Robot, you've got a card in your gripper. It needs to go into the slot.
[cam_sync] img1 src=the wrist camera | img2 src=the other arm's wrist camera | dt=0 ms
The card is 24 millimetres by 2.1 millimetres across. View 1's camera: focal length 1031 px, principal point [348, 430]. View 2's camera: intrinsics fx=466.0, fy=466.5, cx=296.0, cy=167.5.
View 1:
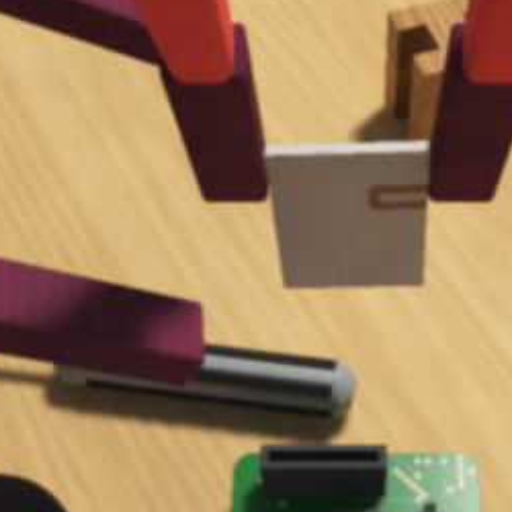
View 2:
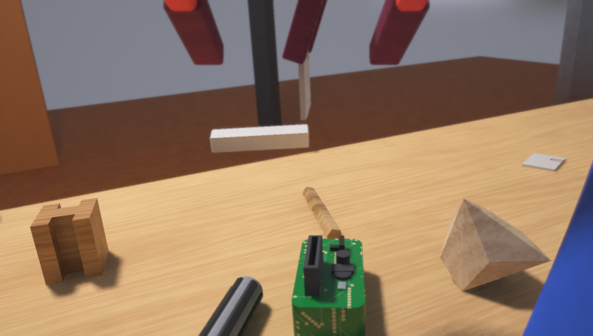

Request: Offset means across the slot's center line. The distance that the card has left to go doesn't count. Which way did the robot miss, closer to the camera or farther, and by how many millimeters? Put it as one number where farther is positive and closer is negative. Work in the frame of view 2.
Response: +6.4 mm
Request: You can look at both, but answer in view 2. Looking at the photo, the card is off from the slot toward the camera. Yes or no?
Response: No
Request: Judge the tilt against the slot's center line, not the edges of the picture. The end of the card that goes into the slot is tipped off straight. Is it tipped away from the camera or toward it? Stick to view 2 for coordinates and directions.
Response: away
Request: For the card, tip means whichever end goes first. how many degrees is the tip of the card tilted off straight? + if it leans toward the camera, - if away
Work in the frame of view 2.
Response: -2°
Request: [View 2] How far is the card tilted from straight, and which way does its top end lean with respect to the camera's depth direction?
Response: 2 degrees, top end toward the camera
